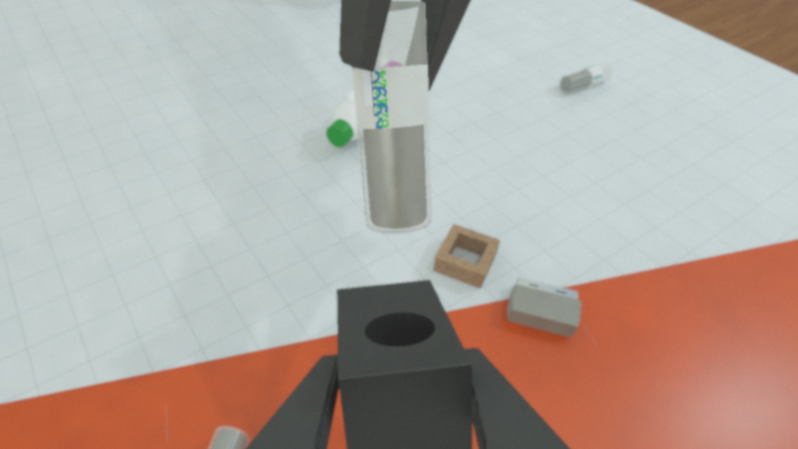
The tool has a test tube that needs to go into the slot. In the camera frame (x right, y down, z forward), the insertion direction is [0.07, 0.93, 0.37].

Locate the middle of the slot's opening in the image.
[399, 328]
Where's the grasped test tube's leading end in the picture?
[399, 224]
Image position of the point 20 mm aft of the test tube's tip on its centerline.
[393, 133]
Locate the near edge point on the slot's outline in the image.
[400, 346]
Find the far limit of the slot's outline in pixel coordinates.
[398, 312]
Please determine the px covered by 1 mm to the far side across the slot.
2.0
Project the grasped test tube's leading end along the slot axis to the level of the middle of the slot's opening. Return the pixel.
[405, 321]
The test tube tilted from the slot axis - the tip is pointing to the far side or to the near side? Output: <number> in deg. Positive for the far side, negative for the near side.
0
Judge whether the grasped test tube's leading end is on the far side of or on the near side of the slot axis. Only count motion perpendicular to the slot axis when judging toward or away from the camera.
Far side
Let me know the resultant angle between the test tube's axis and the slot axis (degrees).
0
